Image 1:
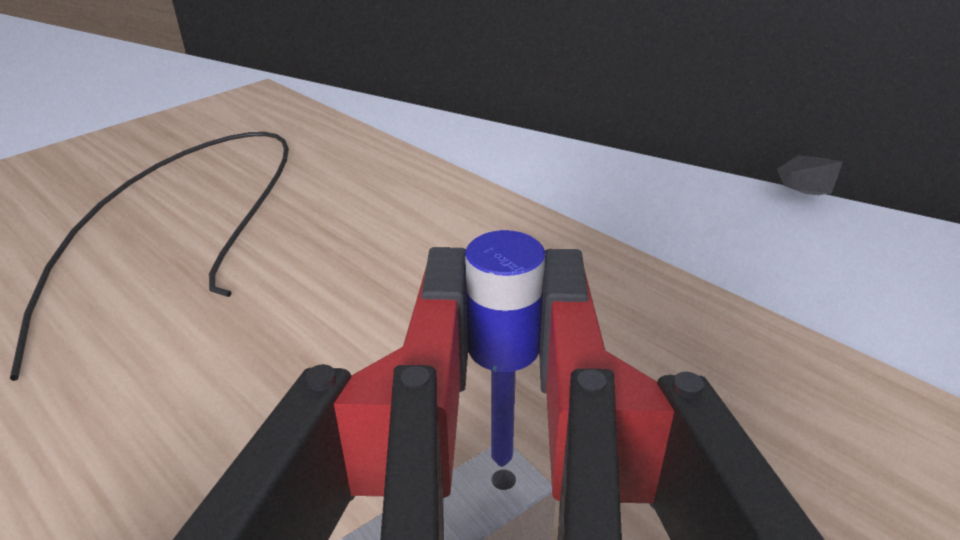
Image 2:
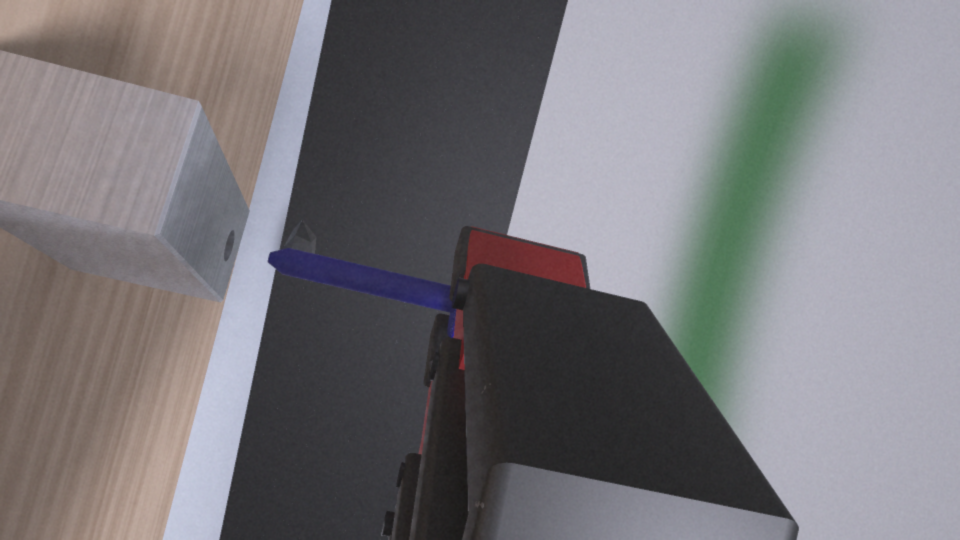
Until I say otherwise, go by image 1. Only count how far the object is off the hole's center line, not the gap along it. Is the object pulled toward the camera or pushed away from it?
pulled

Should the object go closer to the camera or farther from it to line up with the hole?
Farther

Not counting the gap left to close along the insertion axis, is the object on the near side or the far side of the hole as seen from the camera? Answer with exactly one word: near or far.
near
